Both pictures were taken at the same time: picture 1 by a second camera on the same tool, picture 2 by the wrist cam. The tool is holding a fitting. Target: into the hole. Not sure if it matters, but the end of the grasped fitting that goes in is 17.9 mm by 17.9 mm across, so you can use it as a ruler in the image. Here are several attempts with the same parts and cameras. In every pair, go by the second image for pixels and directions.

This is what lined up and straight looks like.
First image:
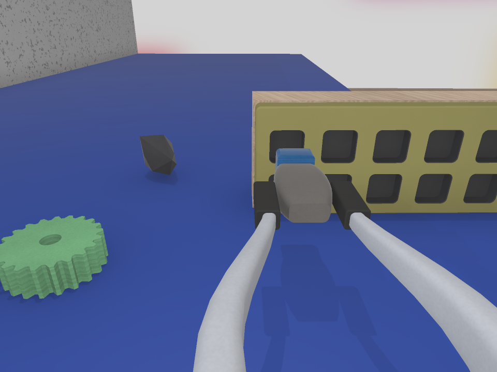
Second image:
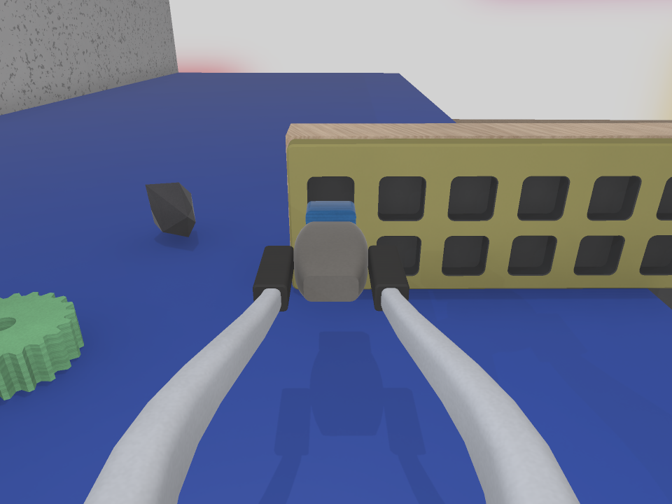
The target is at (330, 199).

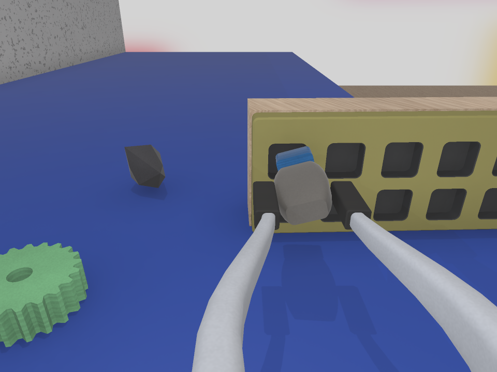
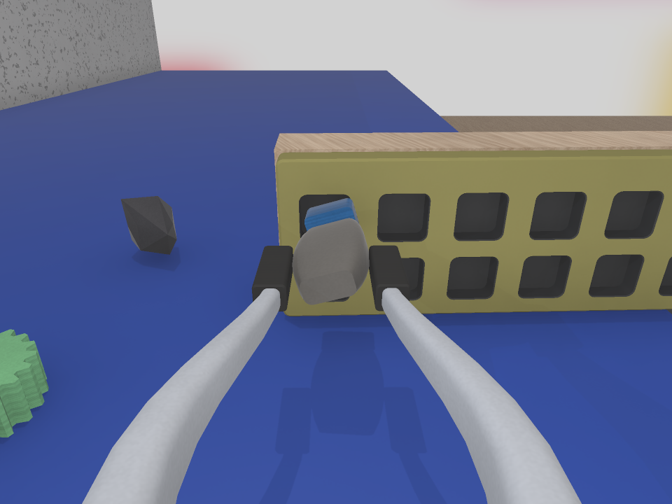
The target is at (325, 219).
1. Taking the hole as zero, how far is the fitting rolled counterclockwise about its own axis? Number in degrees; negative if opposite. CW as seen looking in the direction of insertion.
+16
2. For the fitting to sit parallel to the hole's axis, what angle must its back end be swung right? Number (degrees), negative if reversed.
+4
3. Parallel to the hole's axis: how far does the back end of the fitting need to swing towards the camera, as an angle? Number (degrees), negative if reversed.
-2
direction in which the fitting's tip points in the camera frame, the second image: [0.04, -0.42, 0.91]

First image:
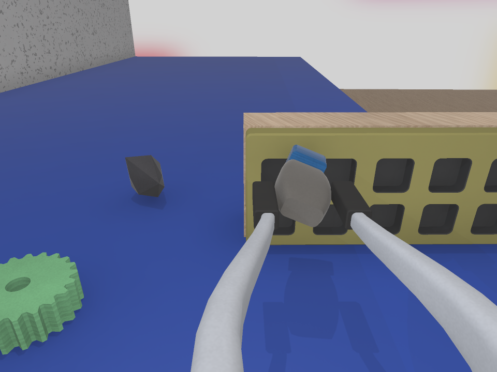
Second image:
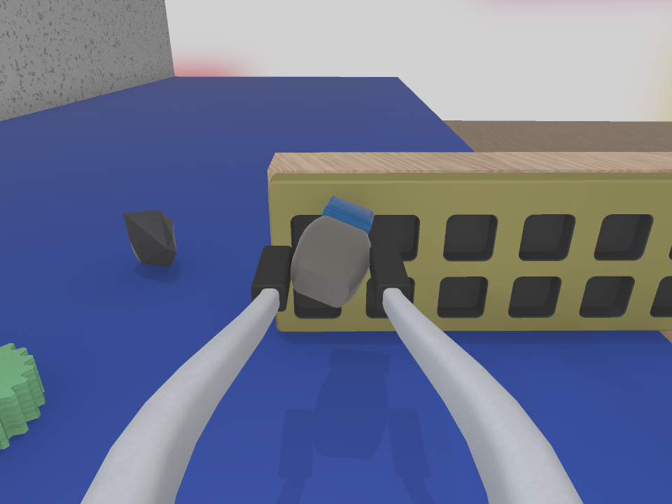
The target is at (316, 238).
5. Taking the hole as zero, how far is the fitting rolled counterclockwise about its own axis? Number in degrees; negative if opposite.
-20
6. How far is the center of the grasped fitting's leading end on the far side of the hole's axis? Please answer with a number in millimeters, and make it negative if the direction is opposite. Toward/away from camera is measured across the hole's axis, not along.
-9.1
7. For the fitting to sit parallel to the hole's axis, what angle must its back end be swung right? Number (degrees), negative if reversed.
+9
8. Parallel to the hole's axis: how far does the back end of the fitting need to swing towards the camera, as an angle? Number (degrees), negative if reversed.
0
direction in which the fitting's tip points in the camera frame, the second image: [0.15, -0.42, 0.89]

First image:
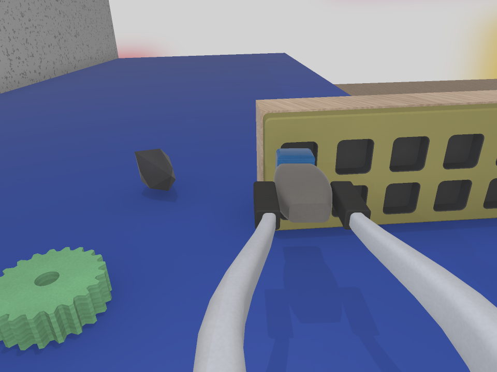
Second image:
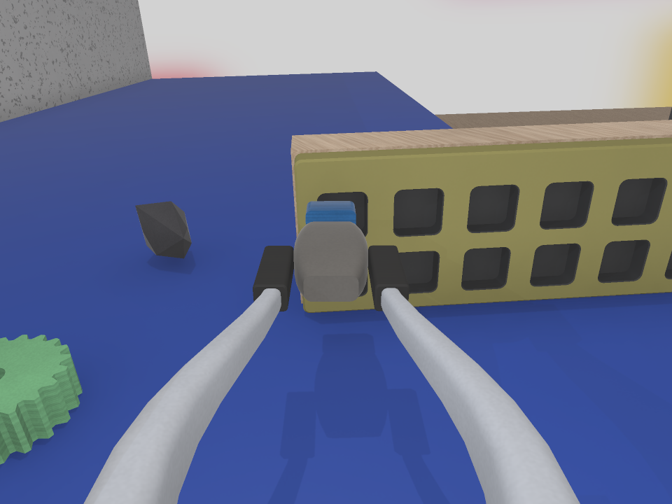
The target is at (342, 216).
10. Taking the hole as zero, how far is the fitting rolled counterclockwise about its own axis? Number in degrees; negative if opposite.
-1
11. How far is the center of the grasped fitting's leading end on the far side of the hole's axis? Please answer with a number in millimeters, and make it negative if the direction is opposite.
-2.6
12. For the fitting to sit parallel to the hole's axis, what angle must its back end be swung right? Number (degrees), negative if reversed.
+3
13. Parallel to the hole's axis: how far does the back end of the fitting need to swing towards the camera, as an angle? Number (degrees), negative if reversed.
-1
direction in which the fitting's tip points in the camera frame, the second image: [-0.01, -0.43, 0.90]

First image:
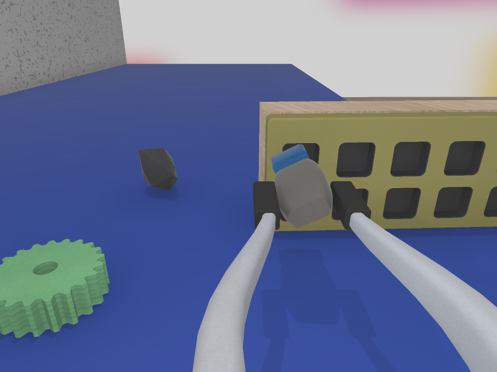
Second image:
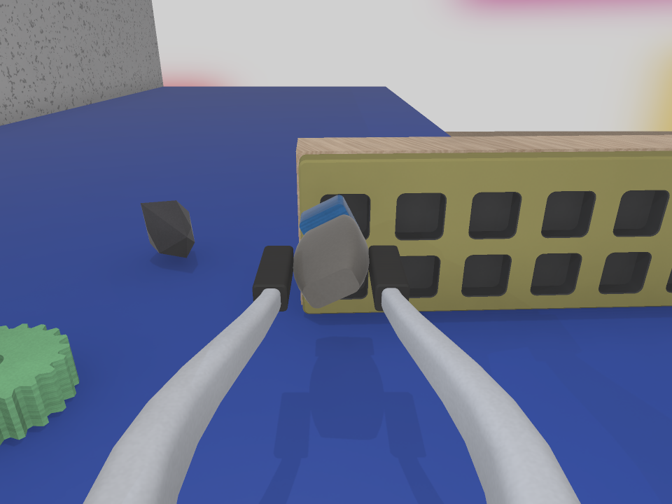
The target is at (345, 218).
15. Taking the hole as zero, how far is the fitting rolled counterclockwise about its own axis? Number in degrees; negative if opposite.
+27
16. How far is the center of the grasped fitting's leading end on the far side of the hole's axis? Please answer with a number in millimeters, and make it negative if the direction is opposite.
-3.3
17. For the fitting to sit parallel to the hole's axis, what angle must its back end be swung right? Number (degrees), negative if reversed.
+2
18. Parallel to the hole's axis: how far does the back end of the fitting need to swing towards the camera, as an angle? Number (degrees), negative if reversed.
+1
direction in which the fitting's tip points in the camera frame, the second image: [-0.01, -0.43, 0.90]

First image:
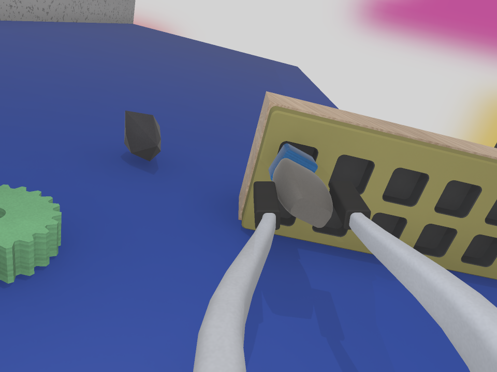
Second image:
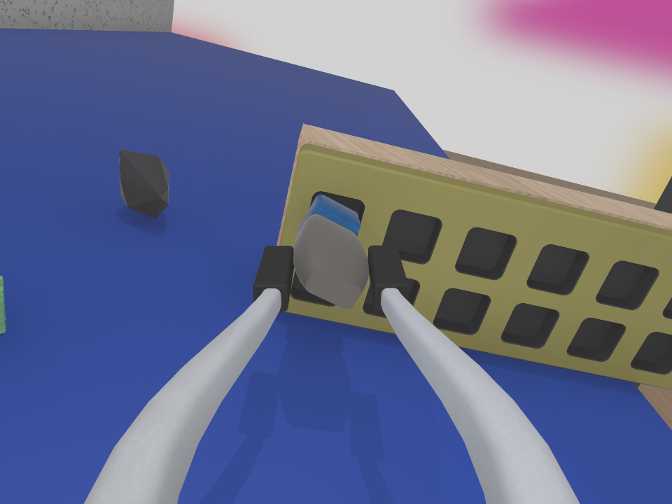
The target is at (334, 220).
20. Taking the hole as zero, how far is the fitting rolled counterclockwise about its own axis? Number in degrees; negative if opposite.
-16
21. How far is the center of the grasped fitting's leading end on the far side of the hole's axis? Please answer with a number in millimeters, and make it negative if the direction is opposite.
+0.6
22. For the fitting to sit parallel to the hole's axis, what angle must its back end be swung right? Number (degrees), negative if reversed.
-2
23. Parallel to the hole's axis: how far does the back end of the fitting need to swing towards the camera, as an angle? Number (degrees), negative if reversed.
0
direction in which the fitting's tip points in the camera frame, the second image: [-0.04, -0.43, 0.90]
